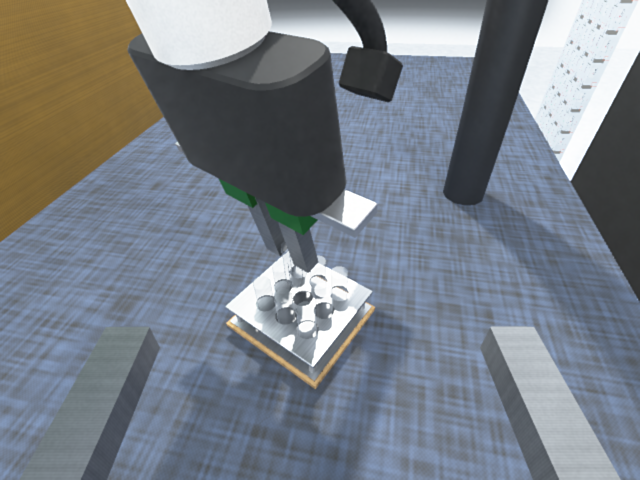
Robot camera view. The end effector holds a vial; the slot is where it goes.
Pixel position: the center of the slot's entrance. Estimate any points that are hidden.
(302, 297)
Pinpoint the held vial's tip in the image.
(295, 288)
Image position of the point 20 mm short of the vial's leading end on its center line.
(293, 268)
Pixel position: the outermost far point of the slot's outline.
(302, 290)
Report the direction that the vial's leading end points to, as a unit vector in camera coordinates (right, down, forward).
[0.05, 0.76, 0.65]
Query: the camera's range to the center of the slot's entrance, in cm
25.6 cm
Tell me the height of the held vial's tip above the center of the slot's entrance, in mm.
9.9 mm
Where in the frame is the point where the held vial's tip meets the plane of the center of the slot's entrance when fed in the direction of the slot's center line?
(296, 297)
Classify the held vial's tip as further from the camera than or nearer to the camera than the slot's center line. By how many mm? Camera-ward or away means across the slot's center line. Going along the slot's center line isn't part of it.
Further, 1.3 mm
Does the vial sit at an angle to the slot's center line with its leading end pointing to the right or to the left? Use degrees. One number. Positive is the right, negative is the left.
0.9
